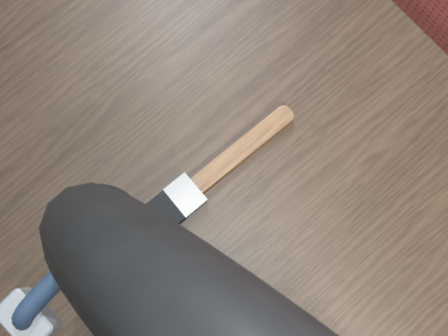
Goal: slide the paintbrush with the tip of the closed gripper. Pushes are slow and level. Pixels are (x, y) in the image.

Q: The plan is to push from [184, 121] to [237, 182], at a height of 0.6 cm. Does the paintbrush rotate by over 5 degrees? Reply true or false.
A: true
